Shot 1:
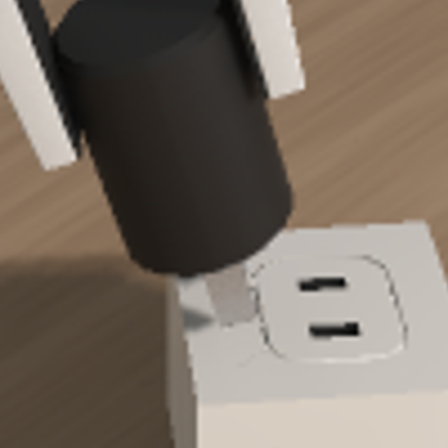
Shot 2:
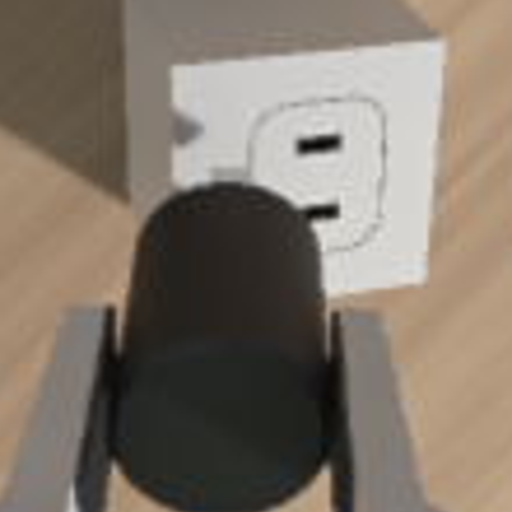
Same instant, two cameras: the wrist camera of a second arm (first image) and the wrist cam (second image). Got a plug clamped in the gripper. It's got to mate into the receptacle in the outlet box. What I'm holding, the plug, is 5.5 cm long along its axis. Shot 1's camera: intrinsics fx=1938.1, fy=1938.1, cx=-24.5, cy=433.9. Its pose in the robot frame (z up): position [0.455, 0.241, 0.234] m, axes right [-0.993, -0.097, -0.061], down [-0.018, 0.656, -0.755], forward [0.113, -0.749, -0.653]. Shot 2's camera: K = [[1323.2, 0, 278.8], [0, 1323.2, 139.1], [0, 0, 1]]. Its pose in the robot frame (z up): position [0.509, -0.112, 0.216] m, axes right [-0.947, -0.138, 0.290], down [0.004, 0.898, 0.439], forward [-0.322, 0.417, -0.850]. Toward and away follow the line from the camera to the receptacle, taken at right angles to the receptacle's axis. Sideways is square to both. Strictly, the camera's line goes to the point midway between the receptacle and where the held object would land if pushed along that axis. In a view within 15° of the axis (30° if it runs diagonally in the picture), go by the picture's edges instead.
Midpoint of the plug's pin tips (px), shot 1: [235, 298]
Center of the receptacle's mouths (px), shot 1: [328, 306]
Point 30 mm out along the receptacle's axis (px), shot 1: [339, 152]
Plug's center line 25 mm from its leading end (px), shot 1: [193, 177]
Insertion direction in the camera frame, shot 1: [0.06, 0.75, 0.65]
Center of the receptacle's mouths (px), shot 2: [317, 179]
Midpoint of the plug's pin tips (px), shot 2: [230, 206]
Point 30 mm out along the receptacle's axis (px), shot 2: [383, 277]
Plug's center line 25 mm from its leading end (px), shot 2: [226, 295]
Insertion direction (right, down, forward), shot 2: [-0.29, -0.44, 0.85]
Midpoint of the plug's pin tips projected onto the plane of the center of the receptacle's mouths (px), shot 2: [225, 195]
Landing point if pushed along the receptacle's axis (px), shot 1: [234, 315]
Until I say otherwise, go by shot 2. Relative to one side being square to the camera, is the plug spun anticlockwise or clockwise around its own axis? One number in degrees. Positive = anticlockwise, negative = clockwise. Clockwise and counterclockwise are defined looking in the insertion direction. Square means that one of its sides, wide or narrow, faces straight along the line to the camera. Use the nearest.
2
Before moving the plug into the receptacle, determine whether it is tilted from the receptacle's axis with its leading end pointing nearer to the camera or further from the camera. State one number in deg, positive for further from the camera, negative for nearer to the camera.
8
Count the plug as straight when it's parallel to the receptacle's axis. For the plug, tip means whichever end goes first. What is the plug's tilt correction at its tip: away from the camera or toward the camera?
The tip needs 8° toward the camera.
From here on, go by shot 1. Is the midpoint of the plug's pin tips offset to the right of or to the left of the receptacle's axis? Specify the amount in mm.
15 mm left
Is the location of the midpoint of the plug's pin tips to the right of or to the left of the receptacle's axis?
Left
